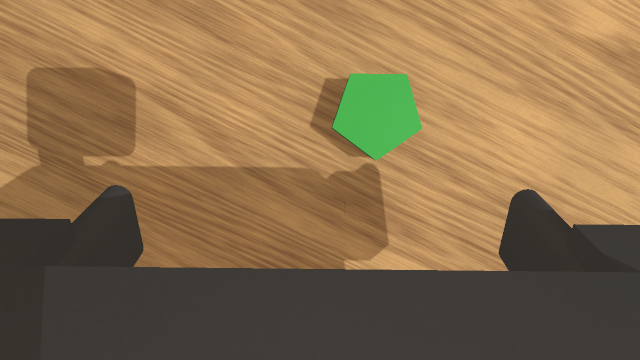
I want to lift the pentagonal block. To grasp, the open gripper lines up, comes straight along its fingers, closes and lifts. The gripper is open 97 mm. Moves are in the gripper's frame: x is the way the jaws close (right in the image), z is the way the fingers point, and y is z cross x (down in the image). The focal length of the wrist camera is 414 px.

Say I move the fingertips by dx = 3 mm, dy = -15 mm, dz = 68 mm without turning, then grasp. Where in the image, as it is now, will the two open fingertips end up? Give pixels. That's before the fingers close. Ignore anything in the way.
[209, 97] and [452, 99]

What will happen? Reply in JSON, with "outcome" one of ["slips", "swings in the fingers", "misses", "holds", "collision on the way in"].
{"outcome": "holds"}

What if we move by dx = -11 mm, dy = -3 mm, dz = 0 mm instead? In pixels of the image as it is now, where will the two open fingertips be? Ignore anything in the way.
[99, 210] and [464, 213]

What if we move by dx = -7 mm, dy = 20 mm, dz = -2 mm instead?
[125, 279] and [463, 283]

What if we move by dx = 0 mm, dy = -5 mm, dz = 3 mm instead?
[142, 198] and [501, 201]

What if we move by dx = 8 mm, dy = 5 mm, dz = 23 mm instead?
[196, 194] and [495, 197]
